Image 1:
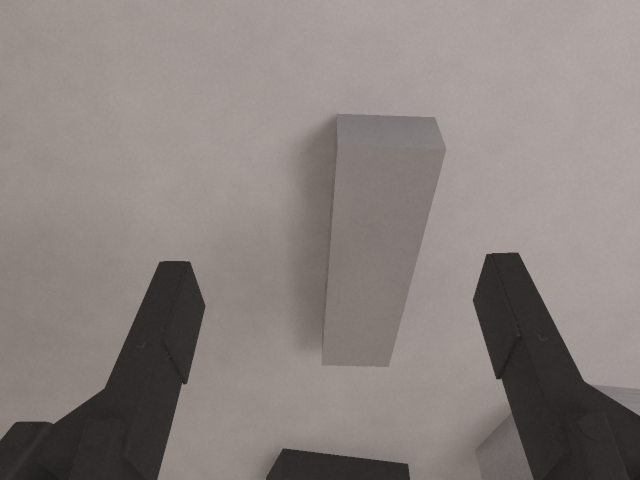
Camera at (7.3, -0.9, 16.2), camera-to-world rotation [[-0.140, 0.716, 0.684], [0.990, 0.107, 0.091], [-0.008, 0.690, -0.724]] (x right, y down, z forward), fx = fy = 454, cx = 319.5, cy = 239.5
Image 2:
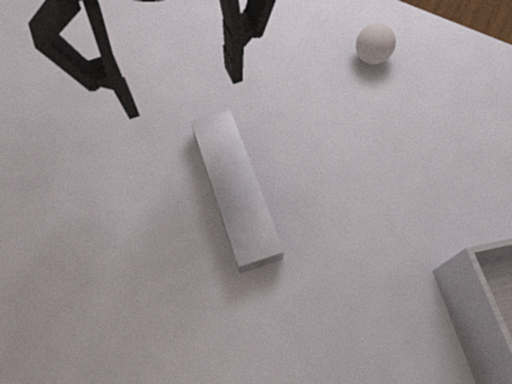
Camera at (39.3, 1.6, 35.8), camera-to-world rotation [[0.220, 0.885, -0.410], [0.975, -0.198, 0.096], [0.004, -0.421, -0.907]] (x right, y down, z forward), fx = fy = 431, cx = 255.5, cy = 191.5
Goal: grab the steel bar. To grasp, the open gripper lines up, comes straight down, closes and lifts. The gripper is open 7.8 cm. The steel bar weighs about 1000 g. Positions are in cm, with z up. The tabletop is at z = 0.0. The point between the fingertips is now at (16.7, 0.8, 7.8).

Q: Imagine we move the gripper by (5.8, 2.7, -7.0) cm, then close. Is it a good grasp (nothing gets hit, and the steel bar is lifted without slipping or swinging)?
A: Yes.

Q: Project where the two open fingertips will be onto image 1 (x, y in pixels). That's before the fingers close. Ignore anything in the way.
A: (288, 257) and (450, 253)
